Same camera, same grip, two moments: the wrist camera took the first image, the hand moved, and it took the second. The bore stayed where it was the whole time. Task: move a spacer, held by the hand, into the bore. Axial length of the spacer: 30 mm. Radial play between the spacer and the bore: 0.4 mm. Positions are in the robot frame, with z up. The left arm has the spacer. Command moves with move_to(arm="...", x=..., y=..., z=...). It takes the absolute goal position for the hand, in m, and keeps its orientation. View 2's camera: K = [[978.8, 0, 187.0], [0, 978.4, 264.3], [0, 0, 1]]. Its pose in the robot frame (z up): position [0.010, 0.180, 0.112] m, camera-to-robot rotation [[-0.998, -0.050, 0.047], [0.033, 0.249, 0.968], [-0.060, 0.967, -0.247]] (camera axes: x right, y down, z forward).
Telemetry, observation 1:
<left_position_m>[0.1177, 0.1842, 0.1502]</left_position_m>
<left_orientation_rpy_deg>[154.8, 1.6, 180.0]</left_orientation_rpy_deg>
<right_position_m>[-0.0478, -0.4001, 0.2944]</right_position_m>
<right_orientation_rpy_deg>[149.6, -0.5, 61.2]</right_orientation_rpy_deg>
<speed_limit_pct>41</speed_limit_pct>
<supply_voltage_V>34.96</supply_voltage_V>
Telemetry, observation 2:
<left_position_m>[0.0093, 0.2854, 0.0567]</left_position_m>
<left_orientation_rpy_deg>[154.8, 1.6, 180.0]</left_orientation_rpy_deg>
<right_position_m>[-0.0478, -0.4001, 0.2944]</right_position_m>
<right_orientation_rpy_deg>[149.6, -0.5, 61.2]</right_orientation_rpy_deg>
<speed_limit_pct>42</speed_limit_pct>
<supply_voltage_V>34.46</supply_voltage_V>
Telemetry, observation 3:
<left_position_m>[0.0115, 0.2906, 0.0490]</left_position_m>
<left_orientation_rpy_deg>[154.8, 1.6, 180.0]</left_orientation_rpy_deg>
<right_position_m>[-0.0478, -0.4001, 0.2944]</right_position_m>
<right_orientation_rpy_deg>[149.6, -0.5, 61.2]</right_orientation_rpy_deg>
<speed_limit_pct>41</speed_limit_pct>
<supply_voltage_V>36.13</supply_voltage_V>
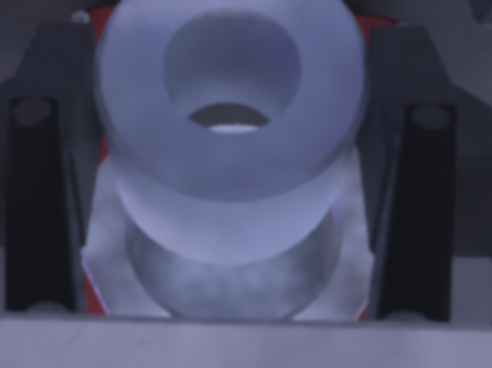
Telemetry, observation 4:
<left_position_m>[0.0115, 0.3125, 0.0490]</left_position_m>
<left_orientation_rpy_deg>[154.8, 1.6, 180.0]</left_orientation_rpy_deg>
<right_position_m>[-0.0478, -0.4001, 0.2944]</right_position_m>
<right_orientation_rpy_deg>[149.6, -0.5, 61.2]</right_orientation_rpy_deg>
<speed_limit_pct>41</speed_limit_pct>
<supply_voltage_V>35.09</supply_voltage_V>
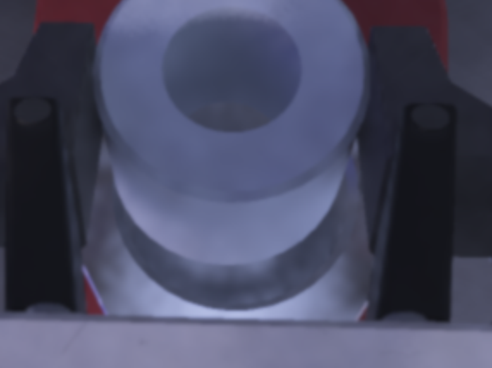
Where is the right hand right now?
[-0.0478, -0.4001, 0.2944]
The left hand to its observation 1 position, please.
move_to(arm="left", x=0.1177, y=0.1842, z=0.1502)
